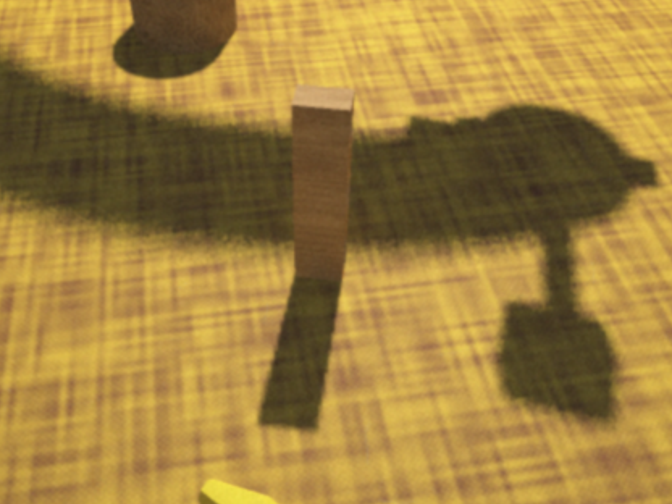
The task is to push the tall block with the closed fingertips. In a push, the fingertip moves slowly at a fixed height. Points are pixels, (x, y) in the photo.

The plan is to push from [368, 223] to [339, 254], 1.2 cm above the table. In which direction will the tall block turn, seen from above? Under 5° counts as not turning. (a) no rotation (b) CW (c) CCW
b
